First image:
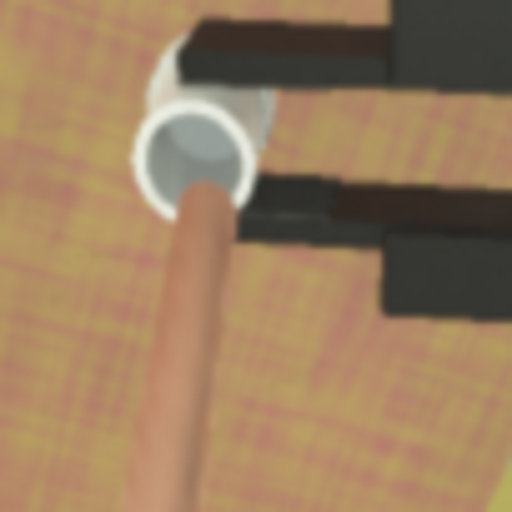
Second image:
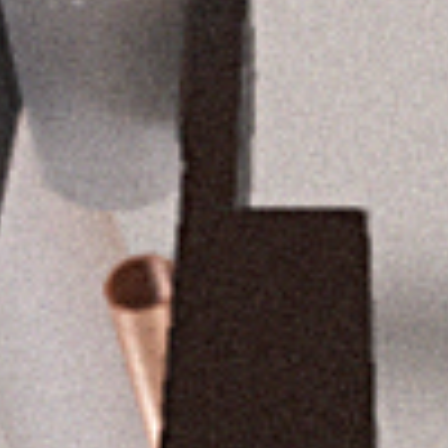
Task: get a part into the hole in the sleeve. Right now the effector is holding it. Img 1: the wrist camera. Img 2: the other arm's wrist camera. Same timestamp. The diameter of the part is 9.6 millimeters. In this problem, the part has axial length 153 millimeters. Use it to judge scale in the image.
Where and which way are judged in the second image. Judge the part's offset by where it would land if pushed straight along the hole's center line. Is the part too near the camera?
Yes

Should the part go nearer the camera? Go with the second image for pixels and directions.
No

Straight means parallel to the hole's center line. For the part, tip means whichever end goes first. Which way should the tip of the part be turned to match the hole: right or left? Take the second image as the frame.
Right

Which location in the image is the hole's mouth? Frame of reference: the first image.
(194, 165)

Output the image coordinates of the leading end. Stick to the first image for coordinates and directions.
(207, 212)

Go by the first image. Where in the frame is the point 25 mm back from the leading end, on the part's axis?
(196, 284)

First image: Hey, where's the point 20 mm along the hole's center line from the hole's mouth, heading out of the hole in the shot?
(182, 205)

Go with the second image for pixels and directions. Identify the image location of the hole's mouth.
(122, 144)

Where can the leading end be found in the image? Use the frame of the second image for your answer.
(141, 283)

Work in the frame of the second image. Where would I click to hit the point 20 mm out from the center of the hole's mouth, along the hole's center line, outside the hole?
(138, 254)

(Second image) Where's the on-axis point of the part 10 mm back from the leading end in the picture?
(154, 331)

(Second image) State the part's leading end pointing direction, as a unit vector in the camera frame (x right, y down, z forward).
[-0.09, -0.75, -0.65]

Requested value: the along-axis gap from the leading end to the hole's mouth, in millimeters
21

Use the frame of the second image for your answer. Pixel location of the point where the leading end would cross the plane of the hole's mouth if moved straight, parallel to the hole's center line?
(125, 170)

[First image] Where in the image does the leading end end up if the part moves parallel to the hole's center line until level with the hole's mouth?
(218, 170)
